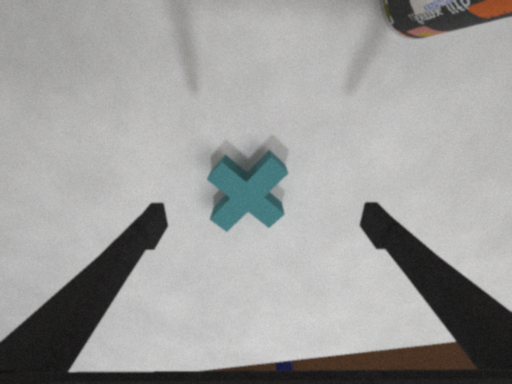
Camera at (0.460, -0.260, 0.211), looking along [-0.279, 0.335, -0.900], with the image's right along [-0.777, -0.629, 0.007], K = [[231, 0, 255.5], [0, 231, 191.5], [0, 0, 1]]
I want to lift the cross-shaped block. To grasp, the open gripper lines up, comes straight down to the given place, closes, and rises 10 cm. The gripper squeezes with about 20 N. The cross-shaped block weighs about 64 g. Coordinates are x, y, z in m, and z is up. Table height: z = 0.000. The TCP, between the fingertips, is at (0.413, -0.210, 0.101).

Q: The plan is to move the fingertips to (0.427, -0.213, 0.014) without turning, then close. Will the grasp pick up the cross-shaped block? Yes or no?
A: No

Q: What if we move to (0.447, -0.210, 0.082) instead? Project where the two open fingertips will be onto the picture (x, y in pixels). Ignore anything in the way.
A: (126, 167) and (311, 167)

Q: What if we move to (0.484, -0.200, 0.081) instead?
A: (59, 141) and (252, 141)

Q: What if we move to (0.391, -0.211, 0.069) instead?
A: (210, 207) and (363, 207)

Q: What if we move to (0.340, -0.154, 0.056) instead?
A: (224, 274) and (345, 273)

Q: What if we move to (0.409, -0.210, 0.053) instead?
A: (193, 184) and (339, 184)

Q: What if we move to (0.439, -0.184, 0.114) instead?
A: (87, 235) and (300, 235)

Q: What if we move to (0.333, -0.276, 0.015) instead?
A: (315, 163) and (437, 163)

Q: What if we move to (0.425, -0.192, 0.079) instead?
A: (148, 207) and (314, 206)
